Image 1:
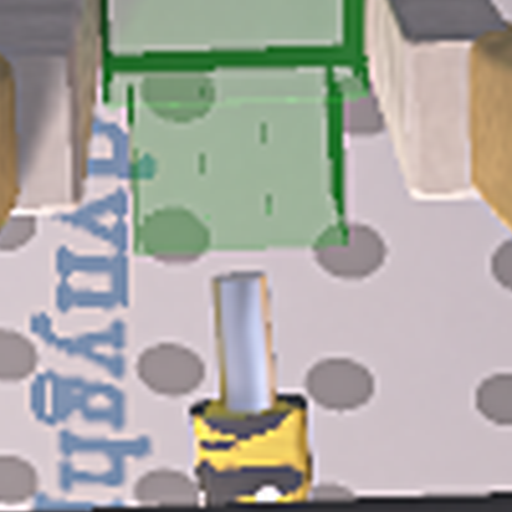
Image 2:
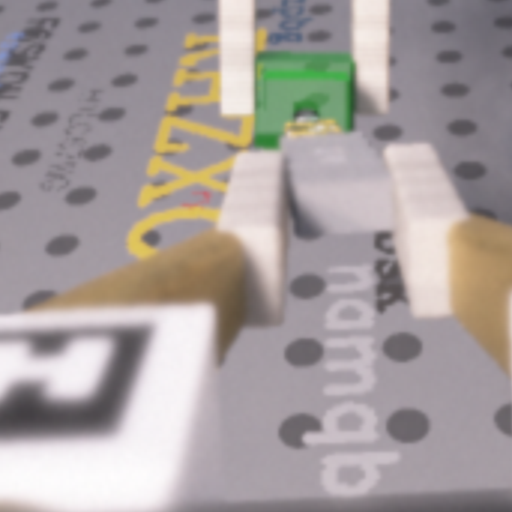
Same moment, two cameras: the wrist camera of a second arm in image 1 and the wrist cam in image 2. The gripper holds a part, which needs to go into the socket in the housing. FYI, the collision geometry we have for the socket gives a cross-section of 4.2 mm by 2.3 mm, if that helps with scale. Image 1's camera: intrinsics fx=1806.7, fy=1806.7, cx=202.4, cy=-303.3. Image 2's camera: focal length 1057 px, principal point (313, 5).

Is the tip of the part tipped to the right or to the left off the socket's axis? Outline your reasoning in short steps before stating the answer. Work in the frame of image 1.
Tip at (238, 276)
10 mm back along its center line: (250, 423)
If it were straight, that would be at (244, 422)
The difference has a component of 6.4 px to the right
At about 14.9 px/mm, that's 6.4 / 14.9 = 0.4 mm
Its rear end leans asin(0.4 / 10) = 2° that way, so its tip points to the left
Answer: Left
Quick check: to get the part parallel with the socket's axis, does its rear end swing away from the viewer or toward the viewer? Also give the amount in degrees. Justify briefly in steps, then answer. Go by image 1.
Tip at (238, 276)
10 mm back along its center line: (250, 423)
If it were straight, that would be at (244, 422)
The difference has a component of 1.7 px toward the viewer
At about 6.72 px/mm, that's 1.7 / 6.72 = 0.3 mm
Its rear end leans asin(0.3 / 10) = 2° that way, so its tip points away from the viewer
Answer: Away, 2°
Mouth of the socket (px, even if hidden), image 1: (236, 219)
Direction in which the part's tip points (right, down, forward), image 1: [-0.08, -1.00, -0.02]
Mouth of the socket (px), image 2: (306, 116)
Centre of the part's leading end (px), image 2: (307, 121)
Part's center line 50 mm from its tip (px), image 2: (340, 197)
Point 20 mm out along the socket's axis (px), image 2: (310, 143)
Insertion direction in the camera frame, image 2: [-0.03, -0.08, 1.00]
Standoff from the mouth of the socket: 3.8 mm
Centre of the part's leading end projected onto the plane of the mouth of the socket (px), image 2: (306, 116)
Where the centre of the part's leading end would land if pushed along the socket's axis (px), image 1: (236, 219)
